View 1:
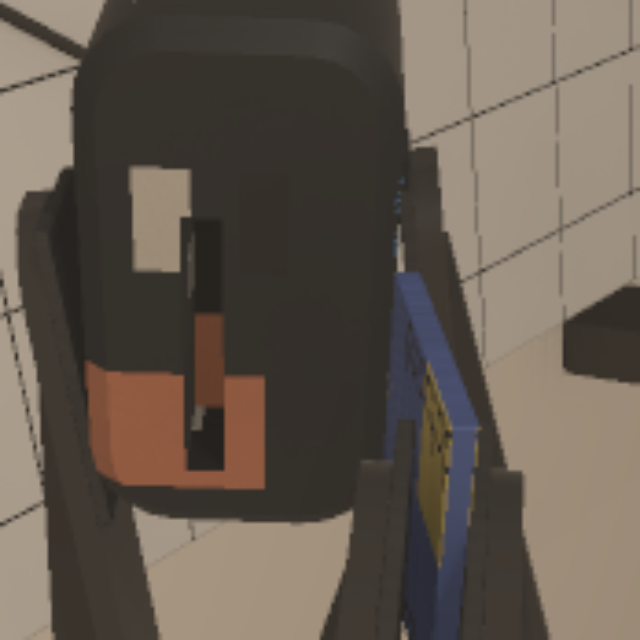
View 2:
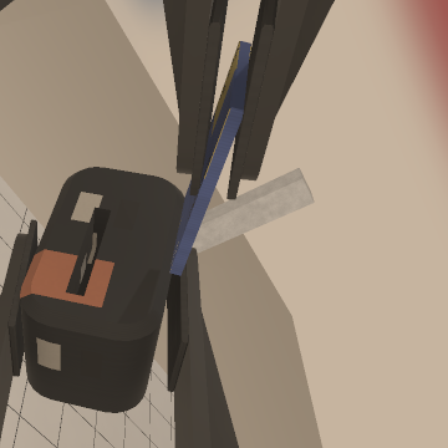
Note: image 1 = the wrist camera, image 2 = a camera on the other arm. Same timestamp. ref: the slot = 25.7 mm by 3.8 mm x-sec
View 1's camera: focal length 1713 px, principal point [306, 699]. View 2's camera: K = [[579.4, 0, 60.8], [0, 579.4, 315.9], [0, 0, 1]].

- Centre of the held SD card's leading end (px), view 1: [398, 402]
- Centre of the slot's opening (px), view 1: [203, 350]
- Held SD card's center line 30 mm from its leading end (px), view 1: [447, 565]
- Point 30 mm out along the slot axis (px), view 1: [174, 525]
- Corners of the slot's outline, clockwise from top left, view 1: [179, 217], [222, 218], [224, 471], [185, 470]
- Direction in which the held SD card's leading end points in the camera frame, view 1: [-0.08, -0.55, 0.83]
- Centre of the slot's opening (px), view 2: [89, 248]
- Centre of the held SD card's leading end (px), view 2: [182, 234]
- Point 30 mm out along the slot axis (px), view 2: [96, 122]
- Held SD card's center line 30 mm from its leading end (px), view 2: [237, 85]
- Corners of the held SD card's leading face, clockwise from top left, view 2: [184, 197], [194, 199], [180, 276], [169, 273]
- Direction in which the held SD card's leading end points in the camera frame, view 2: [-0.12, 0.66, 0.74]
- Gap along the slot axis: 8.7 mm
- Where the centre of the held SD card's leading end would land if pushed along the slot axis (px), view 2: [175, 265]
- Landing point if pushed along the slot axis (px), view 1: [397, 357]
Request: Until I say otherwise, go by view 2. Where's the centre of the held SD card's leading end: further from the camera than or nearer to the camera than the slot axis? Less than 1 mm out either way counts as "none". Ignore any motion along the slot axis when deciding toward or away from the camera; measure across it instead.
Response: Nearer
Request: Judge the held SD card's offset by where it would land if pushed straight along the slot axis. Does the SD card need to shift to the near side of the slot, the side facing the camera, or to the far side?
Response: far
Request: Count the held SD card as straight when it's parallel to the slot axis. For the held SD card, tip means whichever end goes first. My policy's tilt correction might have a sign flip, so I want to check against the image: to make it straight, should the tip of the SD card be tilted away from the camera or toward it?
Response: The tip should be tilted away from the camera.
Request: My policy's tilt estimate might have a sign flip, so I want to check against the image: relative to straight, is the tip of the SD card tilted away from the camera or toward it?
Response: The tip is tilted toward the camera.
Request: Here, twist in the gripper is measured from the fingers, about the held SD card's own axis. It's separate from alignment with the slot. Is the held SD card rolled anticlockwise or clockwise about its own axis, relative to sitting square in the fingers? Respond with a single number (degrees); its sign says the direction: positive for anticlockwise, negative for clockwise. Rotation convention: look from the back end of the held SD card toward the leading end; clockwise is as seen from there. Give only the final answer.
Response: 0
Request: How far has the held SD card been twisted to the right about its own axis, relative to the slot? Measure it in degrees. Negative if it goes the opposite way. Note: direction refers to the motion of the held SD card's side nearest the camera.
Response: 0
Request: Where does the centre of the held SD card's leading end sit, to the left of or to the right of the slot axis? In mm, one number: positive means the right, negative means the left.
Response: 17.9
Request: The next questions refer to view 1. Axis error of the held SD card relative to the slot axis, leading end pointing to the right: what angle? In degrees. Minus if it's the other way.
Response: -6
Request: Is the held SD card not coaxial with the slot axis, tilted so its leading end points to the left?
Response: Yes
